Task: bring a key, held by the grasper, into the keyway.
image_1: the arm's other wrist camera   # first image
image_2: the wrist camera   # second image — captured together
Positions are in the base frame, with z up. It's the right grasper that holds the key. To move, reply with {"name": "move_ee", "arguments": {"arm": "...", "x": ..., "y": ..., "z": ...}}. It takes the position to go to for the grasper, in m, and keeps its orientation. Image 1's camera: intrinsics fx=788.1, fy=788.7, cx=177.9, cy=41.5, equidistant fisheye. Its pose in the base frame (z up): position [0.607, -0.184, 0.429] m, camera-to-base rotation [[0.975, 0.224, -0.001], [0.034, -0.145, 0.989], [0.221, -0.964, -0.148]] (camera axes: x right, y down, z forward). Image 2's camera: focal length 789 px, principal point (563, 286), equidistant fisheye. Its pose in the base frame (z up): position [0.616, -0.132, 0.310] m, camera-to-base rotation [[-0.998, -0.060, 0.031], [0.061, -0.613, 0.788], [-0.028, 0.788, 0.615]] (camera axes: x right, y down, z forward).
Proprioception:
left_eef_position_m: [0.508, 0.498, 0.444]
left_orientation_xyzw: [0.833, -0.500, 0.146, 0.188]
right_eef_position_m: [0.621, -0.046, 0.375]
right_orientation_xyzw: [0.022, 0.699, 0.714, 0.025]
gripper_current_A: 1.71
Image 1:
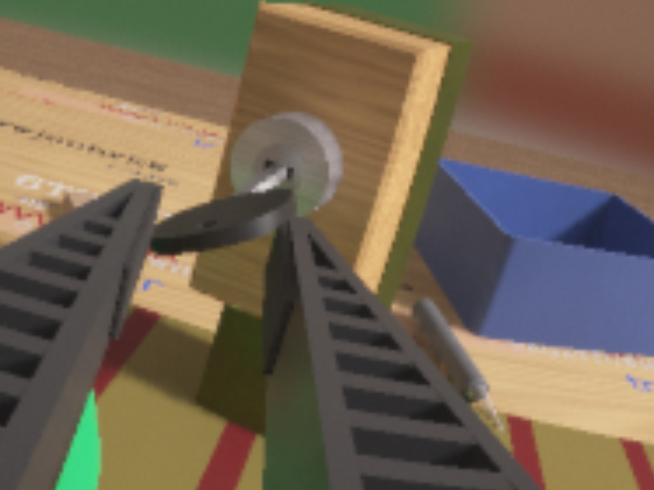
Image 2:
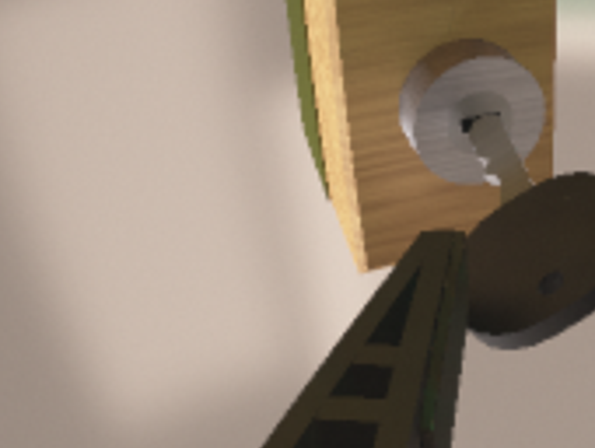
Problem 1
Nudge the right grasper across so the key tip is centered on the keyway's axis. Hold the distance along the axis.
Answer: {"name": "move_ee", "arguments": {"arm": "right", "x": 0.621, "y": -0.046, "z": 0.375}}
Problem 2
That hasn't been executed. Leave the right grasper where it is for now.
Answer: {"name": "move_ee", "arguments": {"arm": "right", "x": 0.621, "y": -0.046, "z": 0.375}}
